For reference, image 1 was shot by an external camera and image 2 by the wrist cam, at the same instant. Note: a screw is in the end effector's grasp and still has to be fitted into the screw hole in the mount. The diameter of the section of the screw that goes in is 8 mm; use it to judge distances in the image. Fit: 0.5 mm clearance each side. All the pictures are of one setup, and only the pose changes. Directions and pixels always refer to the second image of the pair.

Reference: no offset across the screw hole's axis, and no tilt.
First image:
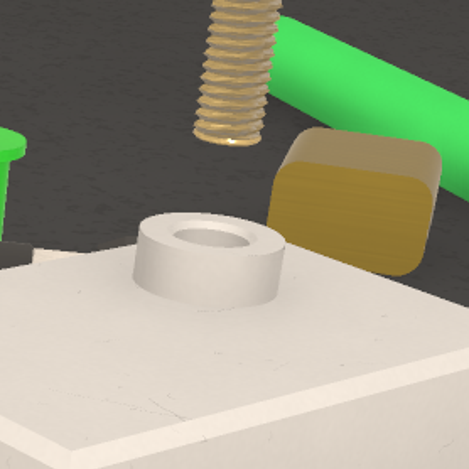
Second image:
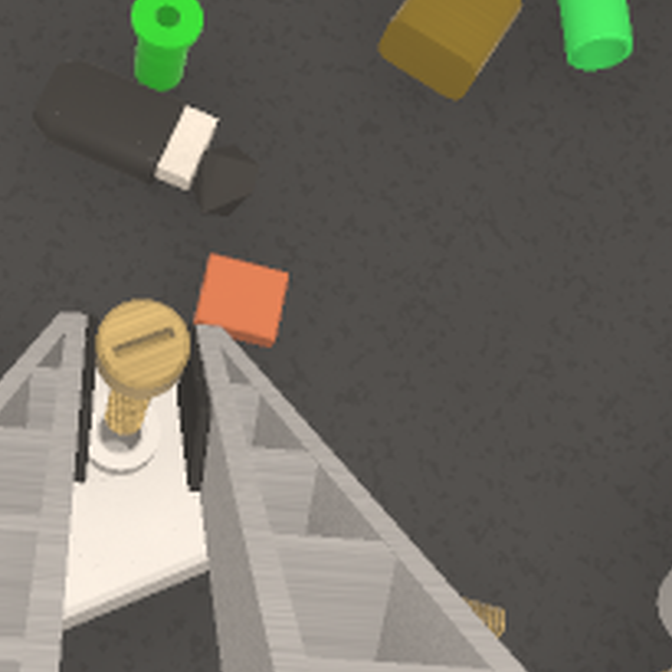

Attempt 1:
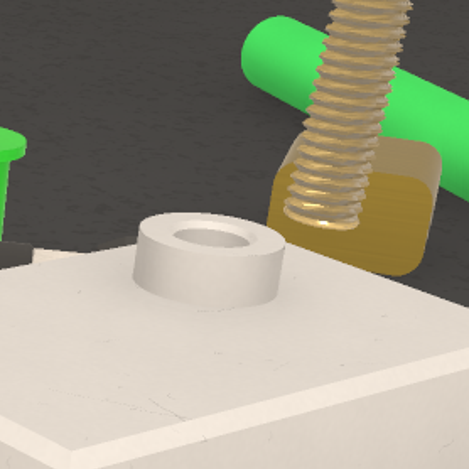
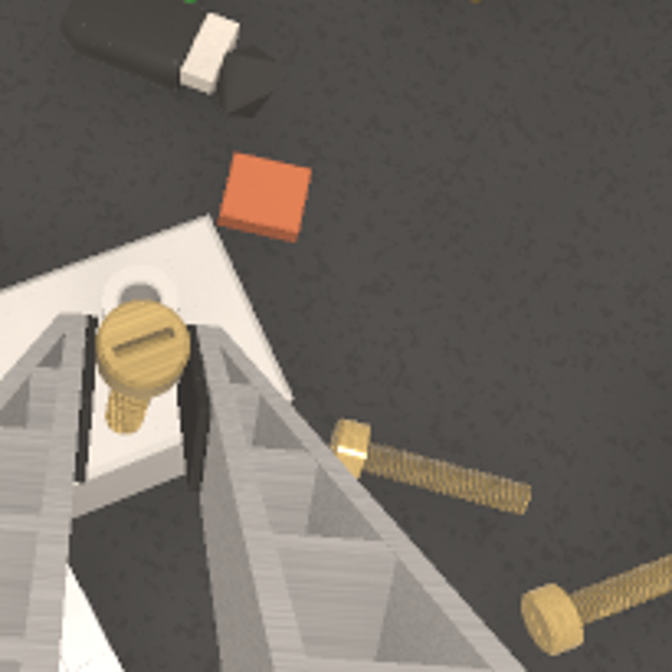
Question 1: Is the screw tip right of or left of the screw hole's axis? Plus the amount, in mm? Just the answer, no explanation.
3.2 mm left
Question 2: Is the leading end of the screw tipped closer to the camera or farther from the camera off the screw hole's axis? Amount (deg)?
0°
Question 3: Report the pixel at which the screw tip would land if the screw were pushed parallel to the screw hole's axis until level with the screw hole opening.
(124, 429)
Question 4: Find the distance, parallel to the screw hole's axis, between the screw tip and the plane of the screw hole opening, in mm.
10.8 mm

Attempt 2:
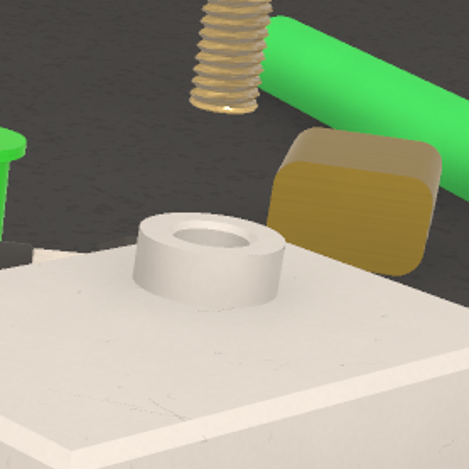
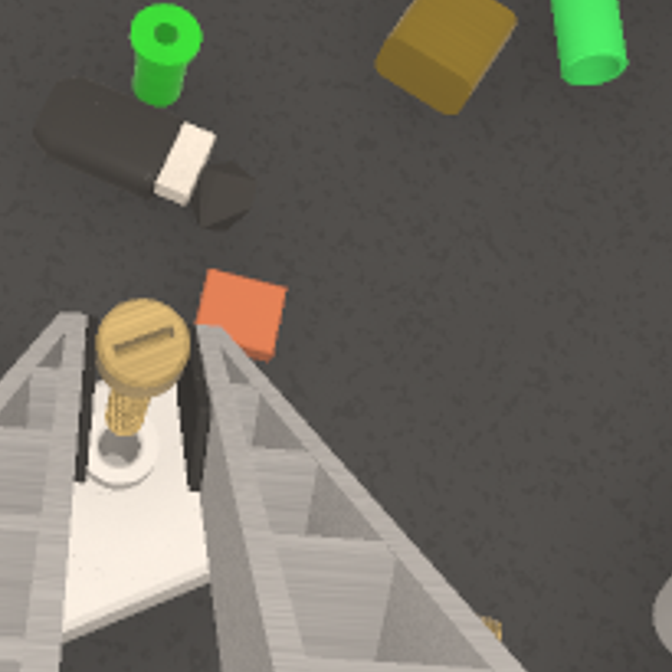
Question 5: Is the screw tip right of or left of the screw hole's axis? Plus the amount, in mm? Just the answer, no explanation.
0.0 mm
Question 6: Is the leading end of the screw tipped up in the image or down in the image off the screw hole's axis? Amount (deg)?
0°
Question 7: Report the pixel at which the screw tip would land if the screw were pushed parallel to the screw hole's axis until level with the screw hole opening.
(119, 435)
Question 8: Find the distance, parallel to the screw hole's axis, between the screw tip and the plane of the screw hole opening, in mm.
14.7 mm

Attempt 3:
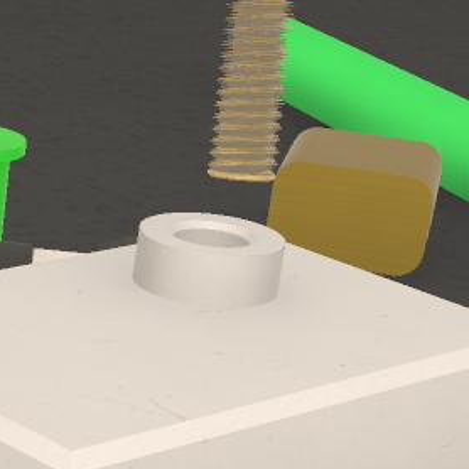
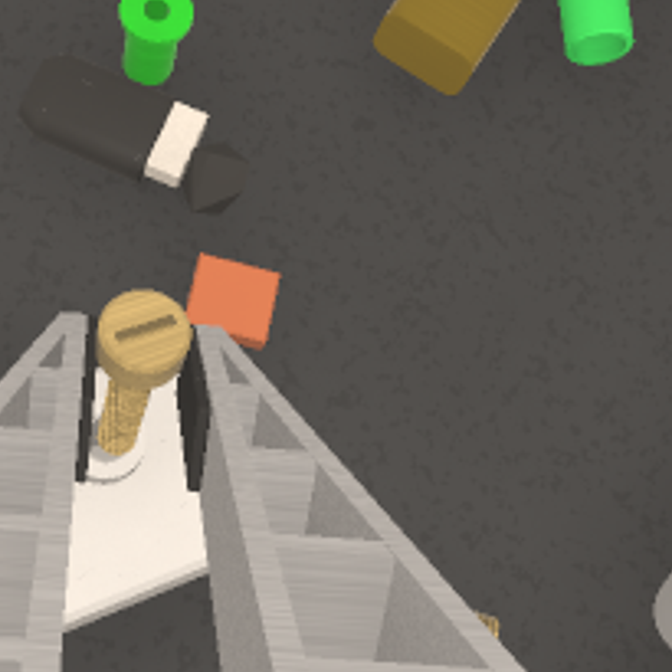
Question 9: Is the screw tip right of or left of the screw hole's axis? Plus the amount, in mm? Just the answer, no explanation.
1.8 mm right
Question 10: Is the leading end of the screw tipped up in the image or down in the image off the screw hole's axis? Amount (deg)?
9° down
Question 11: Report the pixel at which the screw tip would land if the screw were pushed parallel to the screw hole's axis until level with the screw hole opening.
(114, 445)
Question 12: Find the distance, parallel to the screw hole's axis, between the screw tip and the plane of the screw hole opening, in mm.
7.2 mm

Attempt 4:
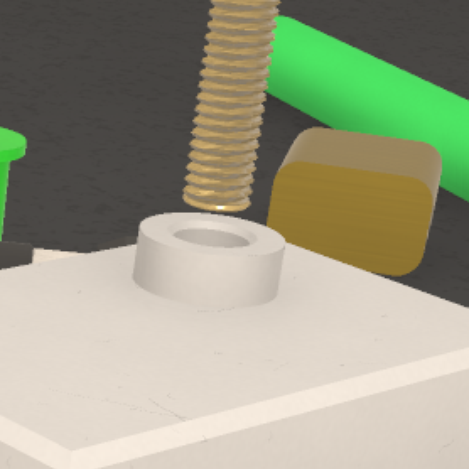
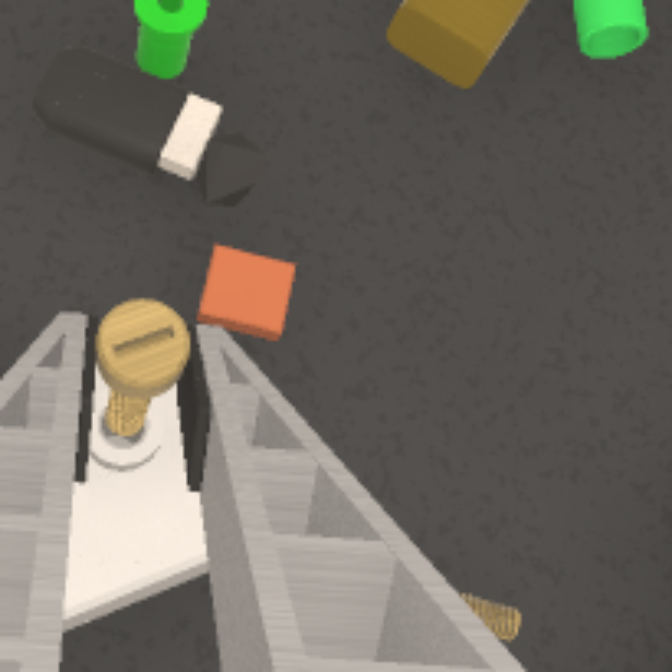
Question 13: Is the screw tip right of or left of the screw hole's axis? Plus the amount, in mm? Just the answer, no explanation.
0.1 mm right
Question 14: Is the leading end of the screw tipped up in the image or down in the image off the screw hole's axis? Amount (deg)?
0°
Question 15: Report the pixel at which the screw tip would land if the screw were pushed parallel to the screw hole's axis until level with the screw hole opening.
(123, 422)
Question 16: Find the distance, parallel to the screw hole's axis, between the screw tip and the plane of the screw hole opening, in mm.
3.6 mm

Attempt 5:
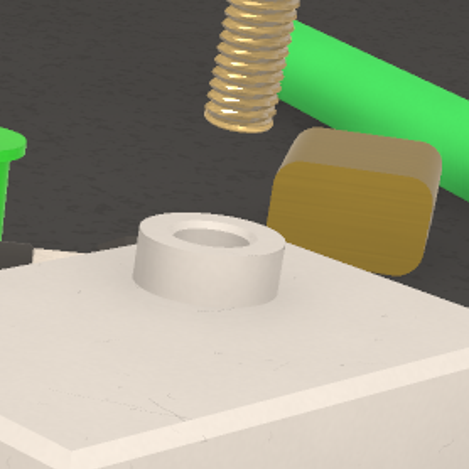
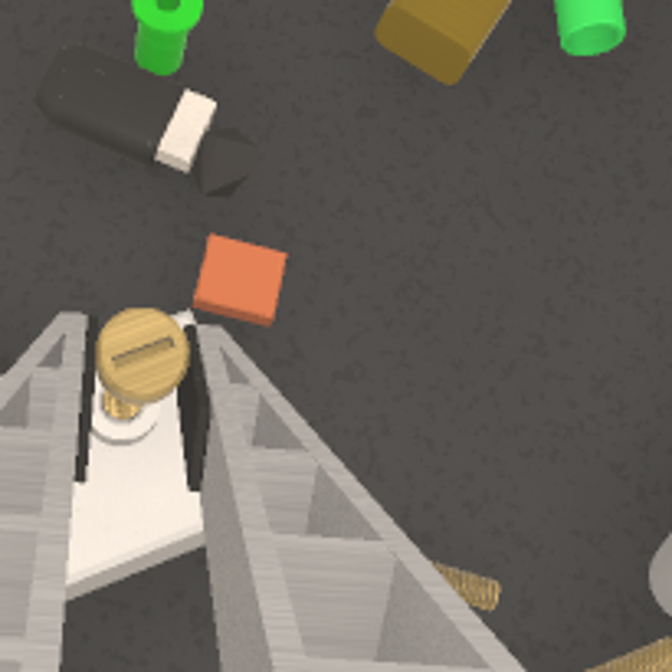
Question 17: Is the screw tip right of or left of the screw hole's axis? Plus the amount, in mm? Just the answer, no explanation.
0.0 mm
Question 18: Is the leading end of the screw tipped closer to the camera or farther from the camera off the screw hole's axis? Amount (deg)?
6° farther
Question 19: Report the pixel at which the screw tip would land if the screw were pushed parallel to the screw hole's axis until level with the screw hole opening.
(117, 418)
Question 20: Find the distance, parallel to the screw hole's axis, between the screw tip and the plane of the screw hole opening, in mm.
14.4 mm
